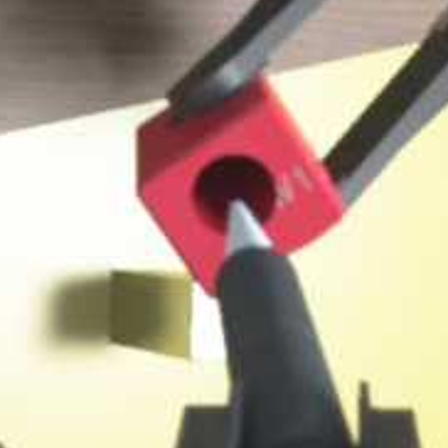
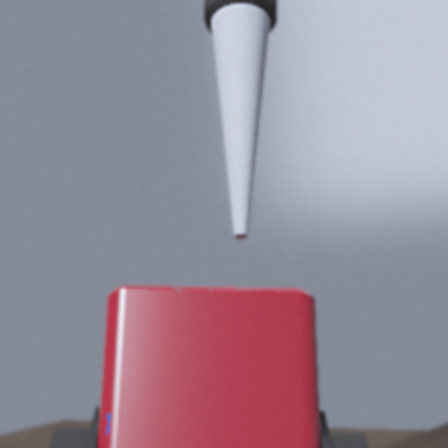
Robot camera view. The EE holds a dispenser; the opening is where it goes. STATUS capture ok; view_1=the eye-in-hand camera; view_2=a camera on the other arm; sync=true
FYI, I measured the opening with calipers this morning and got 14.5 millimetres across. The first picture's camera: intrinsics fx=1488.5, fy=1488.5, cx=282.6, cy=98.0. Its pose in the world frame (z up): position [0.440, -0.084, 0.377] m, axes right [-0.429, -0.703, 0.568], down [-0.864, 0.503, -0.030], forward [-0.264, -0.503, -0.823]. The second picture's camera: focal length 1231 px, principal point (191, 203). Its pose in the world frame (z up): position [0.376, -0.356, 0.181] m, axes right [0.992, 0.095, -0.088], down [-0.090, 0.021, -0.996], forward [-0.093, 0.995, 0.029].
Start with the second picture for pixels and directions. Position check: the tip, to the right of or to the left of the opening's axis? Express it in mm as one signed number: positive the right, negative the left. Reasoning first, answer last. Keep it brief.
Tip at (240, 236), opening at (224, 336)
Gap along the axis ≈ 14.8 mm
Pushed straight in, it lands at (240, 334)
Its miss has a component of 16.3 px to the right
Scale that way ≈ 7.7 px/mm
Offset = 16.3 / 7.7 = 2.1 mm
Answer: +2.1
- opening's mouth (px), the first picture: (234, 195)
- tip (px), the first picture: (237, 206)
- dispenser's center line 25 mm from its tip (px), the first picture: (248, 254)
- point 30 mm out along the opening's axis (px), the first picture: (247, 248)
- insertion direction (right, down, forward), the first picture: [-0.10, -0.20, 0.98]
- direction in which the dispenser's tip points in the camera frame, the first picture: [-0.10, -0.20, 0.98]
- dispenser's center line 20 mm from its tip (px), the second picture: (240, 118)
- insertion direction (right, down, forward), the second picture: [-0.02, 0.84, -0.54]
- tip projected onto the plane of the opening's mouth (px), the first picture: (231, 183)
